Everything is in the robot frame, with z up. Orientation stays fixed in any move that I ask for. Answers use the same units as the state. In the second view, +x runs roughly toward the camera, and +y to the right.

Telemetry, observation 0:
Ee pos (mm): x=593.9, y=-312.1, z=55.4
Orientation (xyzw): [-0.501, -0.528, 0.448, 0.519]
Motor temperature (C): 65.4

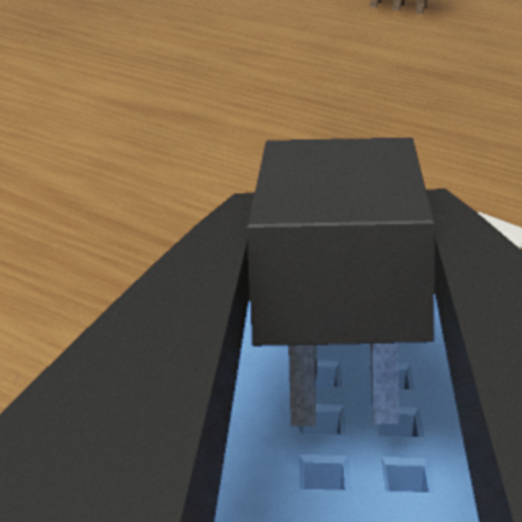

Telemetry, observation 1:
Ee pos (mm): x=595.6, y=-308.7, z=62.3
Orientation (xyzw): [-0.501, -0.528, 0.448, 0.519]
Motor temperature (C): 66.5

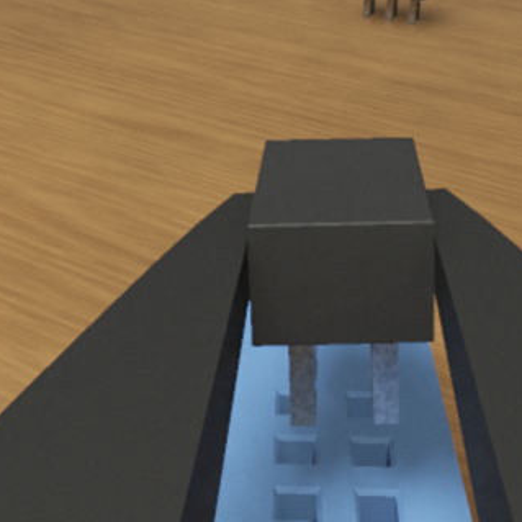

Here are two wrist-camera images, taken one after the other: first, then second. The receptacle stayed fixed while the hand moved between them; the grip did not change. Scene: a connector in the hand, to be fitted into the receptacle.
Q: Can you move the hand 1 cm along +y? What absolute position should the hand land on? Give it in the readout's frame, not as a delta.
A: x=595.6, y=-298.7, z=62.3
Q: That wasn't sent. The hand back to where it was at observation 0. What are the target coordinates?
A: x=593.9, y=-312.1, z=55.4
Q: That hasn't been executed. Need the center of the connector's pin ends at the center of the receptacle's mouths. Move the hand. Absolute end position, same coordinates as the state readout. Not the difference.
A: x=598.5, y=-309.2, z=50.5
